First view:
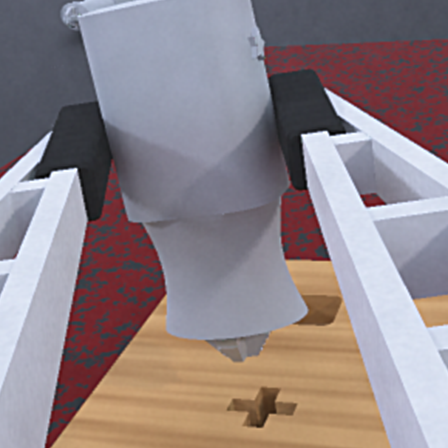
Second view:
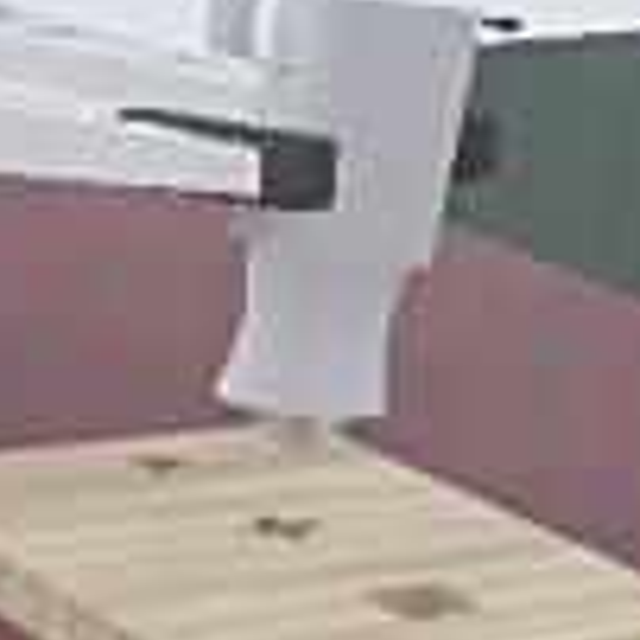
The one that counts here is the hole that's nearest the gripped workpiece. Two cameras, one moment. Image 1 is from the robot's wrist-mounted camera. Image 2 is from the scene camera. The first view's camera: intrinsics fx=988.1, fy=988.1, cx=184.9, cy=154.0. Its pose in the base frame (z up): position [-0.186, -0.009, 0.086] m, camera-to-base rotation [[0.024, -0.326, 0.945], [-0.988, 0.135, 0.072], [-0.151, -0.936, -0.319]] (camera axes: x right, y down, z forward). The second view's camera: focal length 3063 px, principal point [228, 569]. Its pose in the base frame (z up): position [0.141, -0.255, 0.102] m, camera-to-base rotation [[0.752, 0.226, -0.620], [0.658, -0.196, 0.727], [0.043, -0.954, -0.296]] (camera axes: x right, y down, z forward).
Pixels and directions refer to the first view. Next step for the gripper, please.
Tilt the gripped workpiece's top 4 deg right and 7 deg toward the camera, pivoting on its tip. Move the gripped workpiece 1.4 mm right. Then slide it straight in.

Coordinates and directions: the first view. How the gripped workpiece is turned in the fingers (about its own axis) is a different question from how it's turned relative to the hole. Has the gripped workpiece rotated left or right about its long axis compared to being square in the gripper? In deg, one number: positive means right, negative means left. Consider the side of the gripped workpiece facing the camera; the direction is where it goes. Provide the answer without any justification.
-20
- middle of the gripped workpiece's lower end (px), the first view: [243, 354]
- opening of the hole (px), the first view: [261, 406]
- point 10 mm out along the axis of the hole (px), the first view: [252, 344]
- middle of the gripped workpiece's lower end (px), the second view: [291, 446]
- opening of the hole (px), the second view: [282, 527]
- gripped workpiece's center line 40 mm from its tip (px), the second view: [363, 85]
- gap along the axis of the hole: 8.9 mm
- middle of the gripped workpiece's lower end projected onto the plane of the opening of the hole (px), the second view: [288, 524]
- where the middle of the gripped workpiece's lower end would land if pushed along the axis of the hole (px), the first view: [252, 409]
